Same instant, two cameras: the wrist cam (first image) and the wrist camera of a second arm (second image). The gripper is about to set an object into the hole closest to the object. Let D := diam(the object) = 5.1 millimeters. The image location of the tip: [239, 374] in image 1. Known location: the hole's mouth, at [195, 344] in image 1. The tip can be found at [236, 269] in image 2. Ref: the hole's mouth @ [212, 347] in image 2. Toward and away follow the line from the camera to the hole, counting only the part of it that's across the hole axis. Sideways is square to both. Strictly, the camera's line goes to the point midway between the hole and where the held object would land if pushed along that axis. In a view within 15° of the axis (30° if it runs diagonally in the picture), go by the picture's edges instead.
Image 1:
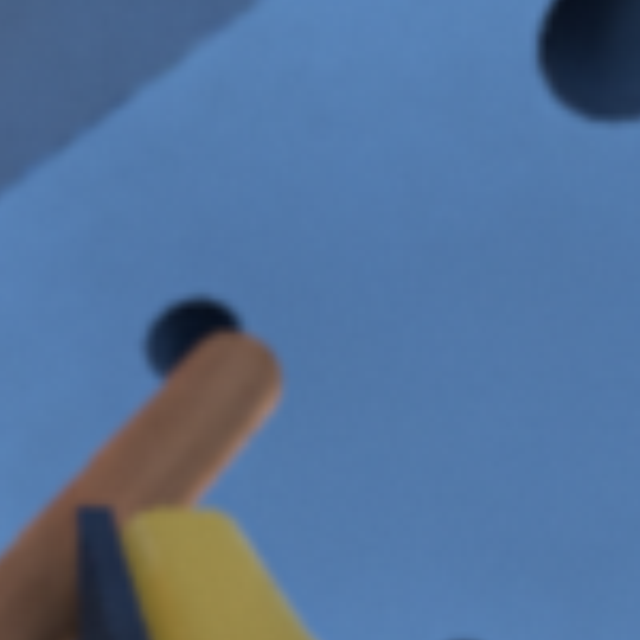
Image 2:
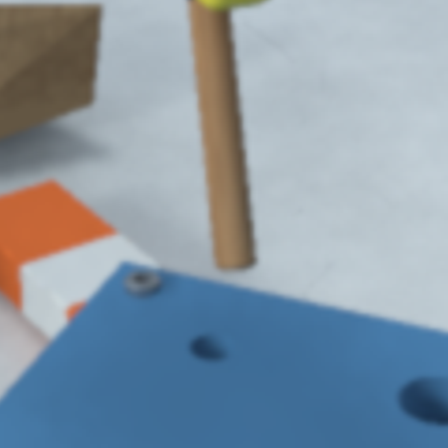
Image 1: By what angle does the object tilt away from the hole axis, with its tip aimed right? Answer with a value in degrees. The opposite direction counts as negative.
20

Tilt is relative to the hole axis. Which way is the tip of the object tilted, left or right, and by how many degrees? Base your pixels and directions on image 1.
Right, 20 degrees

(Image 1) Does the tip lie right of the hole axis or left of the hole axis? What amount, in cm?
Right, 0.17 cm

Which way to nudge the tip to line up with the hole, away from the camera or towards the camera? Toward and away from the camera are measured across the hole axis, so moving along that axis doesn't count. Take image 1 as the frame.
Away

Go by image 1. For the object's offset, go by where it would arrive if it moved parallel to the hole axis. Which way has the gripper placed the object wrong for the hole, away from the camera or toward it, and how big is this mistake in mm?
Toward the camera, 2.6 mm.

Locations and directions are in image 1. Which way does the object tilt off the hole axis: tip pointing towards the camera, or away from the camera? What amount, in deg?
Away, 16°

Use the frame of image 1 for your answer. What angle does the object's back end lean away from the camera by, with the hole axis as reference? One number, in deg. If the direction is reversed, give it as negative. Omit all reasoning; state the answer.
-16
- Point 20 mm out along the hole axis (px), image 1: [249, 511]
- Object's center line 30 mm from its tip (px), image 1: [63, 572]
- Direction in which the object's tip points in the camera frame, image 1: [0.39, -0.37, 0.84]
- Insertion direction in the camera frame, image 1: [-0.02, -0.52, 0.86]
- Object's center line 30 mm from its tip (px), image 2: [210, 19]
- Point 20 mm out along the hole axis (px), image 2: [209, 201]
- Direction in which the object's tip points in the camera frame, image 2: [0.10, 0.99, -0.08]
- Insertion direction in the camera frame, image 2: [0.04, 0.94, 0.34]
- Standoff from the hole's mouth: 1.03 cm
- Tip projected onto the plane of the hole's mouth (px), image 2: [237, 343]
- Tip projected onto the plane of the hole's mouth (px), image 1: [211, 295]

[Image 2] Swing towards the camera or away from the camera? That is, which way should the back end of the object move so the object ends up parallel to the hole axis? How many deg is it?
Towards, 25°

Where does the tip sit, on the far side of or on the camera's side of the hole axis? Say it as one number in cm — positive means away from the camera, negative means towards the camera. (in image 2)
0.08
